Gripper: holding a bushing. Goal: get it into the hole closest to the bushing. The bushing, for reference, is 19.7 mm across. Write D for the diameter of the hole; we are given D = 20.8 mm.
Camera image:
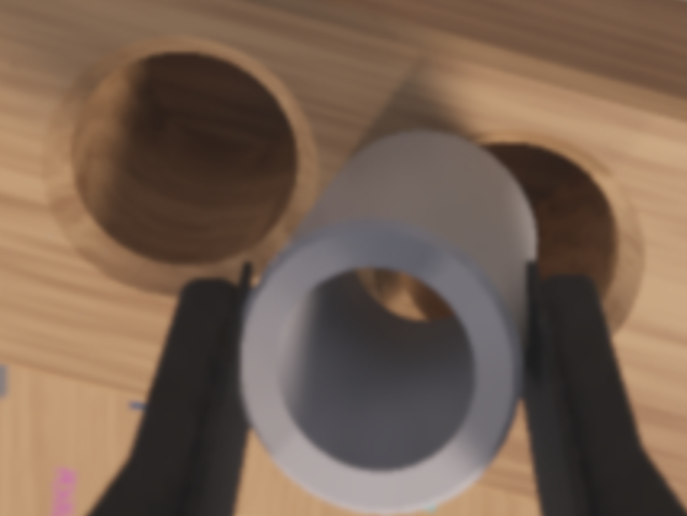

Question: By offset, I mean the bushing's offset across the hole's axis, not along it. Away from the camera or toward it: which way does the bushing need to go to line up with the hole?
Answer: away

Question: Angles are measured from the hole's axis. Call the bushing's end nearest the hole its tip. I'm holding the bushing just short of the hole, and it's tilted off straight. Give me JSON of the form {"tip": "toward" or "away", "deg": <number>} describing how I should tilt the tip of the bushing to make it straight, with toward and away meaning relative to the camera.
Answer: {"tip": "toward", "deg": 10}

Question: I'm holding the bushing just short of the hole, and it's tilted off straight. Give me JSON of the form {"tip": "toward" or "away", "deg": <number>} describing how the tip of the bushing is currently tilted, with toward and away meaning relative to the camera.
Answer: {"tip": "away", "deg": 10}

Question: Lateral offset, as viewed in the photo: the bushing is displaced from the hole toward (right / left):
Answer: Left

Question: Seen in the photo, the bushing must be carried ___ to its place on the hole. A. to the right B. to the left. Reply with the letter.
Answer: A

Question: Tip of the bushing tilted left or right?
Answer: Right

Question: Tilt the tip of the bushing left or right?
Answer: Left
